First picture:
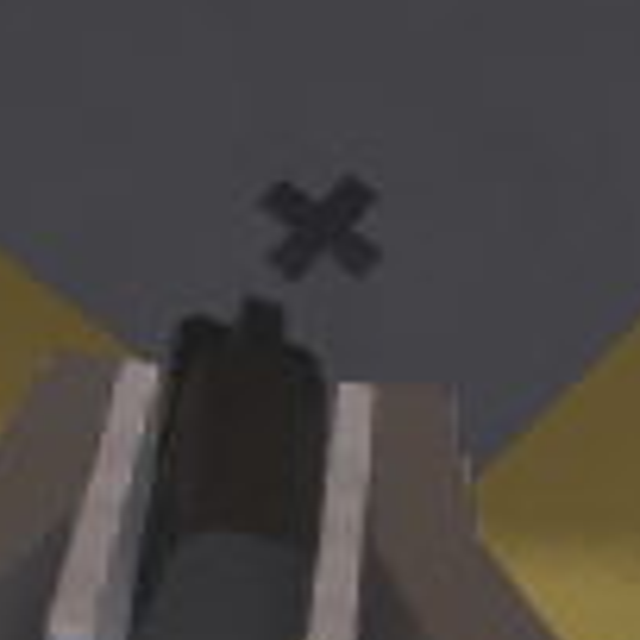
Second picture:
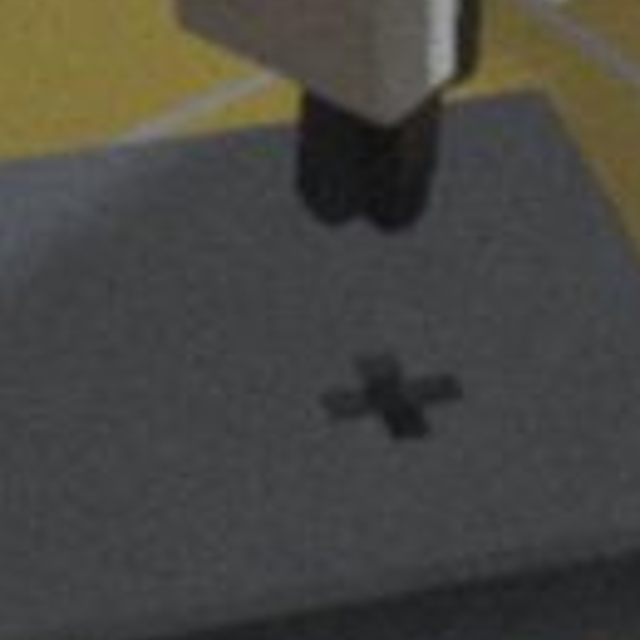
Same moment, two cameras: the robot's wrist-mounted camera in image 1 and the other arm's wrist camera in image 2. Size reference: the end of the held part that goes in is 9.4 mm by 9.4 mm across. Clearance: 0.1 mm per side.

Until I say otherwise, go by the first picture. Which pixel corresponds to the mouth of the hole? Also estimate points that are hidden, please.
(321, 229)
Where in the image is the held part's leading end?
(244, 343)
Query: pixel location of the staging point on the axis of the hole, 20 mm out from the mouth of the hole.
(304, 356)
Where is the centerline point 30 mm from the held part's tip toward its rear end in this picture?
(226, 590)
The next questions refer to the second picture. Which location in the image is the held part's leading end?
(364, 205)
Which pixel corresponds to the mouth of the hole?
(392, 396)
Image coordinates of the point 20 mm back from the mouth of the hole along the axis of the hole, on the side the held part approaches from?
(399, 156)
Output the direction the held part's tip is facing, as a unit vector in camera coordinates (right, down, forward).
[-0.17, 0.76, 0.62]
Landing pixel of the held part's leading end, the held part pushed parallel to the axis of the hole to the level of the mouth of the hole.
(359, 426)
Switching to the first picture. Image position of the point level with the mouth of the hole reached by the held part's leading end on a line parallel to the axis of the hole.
(265, 227)
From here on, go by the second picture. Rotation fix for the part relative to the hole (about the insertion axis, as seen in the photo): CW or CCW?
CW
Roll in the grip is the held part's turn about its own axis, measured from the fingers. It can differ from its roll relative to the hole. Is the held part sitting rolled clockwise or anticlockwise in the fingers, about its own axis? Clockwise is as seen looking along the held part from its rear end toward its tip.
clockwise
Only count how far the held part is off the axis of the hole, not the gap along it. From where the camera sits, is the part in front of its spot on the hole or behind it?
in front
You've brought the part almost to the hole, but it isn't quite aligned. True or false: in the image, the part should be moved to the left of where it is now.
False
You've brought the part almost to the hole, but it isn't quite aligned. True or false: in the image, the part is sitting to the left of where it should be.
True
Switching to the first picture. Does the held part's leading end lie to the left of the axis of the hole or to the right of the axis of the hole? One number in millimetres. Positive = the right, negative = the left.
-4
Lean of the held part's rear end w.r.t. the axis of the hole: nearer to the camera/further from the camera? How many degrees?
0°
